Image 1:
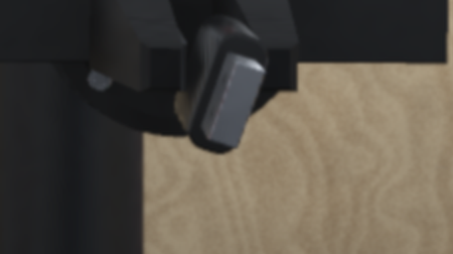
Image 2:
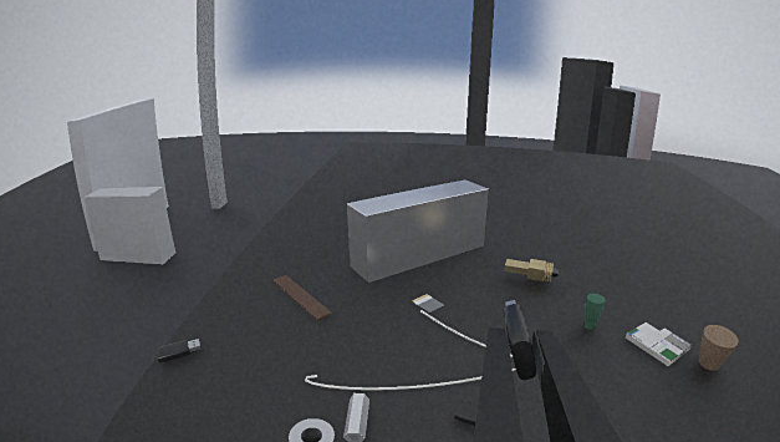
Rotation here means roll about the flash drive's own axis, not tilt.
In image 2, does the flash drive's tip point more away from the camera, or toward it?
Away
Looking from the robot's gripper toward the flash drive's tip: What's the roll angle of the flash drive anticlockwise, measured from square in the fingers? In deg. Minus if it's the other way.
19
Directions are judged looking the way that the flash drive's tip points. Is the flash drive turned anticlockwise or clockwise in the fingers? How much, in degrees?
Anticlockwise, 19°
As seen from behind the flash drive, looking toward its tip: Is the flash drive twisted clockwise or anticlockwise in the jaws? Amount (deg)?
Anticlockwise, 19°
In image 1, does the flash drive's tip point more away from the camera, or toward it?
Toward
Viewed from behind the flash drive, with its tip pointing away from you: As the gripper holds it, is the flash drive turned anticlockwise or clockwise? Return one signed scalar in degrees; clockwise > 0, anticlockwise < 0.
-19
